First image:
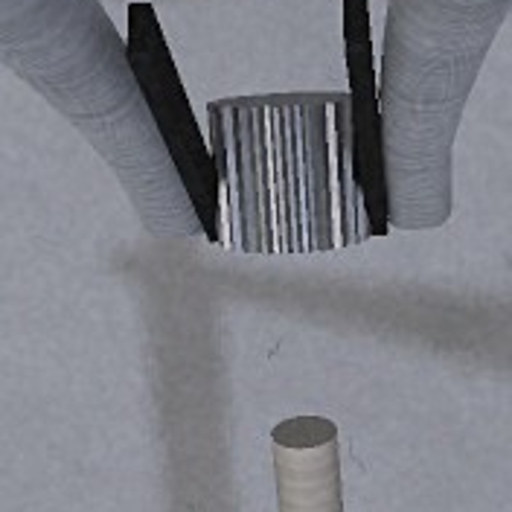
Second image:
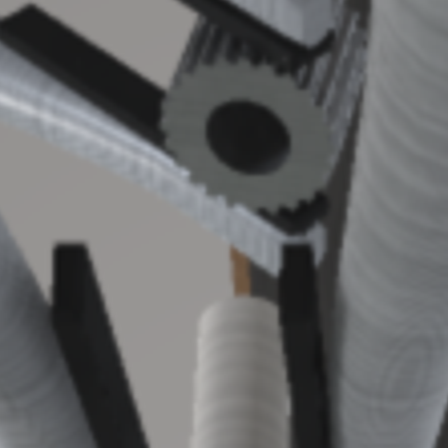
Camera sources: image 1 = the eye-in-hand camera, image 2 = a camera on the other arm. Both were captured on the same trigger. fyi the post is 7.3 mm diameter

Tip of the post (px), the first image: (304, 431)
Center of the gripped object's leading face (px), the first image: (294, 239)
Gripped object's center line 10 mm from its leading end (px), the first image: (288, 139)
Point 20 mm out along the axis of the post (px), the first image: (289, 262)
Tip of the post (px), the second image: (245, 331)
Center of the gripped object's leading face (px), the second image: (248, 138)
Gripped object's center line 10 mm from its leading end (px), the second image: (273, 68)
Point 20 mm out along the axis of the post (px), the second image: (252, 167)
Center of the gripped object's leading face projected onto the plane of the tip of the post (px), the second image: (239, 323)
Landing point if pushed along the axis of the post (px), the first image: (311, 433)
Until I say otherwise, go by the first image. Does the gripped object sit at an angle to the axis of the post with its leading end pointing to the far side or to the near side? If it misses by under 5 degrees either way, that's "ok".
Near side
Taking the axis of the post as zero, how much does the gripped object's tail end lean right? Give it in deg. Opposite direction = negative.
1
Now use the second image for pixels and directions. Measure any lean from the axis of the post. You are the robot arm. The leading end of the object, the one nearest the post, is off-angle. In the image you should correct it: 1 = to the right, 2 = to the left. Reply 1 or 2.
1
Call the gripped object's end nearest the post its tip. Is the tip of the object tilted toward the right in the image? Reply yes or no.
no
